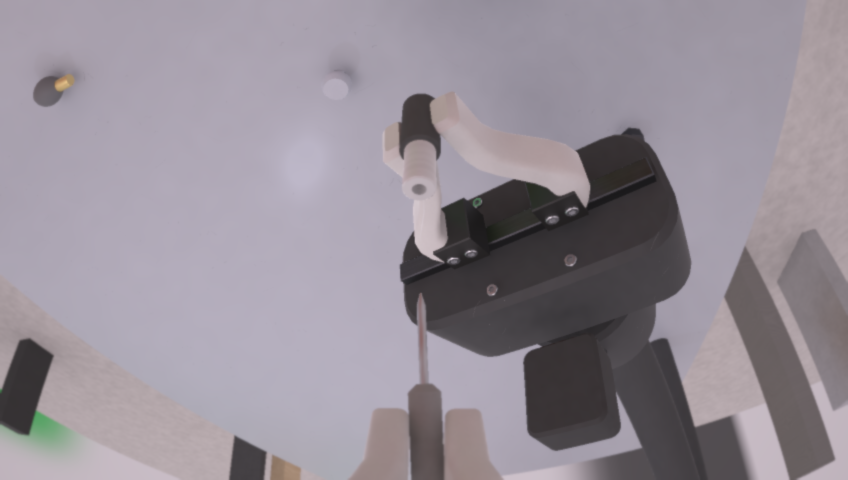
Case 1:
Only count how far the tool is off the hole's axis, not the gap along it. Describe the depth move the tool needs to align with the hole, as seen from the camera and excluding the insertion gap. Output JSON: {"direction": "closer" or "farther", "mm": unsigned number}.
{"direction": "closer", "mm": 3}
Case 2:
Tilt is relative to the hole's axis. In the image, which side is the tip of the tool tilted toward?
Left
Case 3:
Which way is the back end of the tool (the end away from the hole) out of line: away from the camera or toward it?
Away from the camera
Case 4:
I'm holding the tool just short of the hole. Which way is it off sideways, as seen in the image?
Right.
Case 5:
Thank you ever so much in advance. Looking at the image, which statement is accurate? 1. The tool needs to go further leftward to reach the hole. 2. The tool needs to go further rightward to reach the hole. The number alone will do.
1
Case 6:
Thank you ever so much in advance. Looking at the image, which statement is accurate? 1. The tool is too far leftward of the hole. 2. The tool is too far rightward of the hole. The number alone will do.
2
